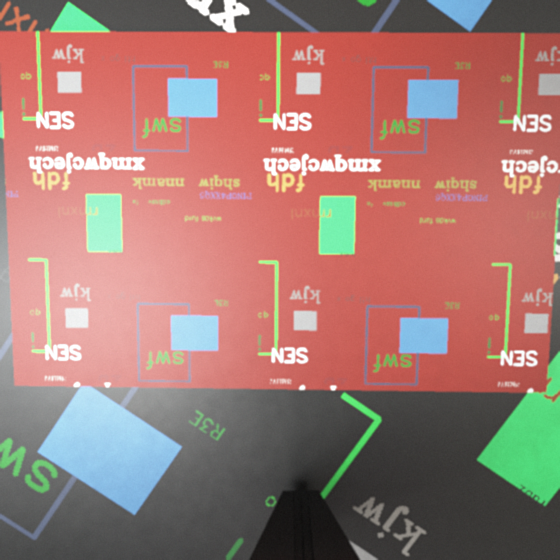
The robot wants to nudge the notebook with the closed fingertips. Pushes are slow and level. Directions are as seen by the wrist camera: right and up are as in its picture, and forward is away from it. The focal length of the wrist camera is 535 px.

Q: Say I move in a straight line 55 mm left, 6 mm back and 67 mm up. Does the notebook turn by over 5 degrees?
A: Yes
